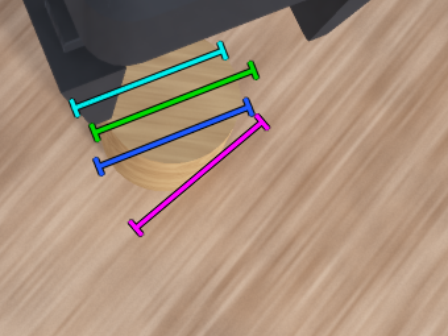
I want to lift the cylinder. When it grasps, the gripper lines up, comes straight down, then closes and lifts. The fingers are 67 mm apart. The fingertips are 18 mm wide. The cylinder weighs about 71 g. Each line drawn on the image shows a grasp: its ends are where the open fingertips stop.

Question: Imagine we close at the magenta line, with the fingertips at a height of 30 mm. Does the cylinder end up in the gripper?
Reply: No
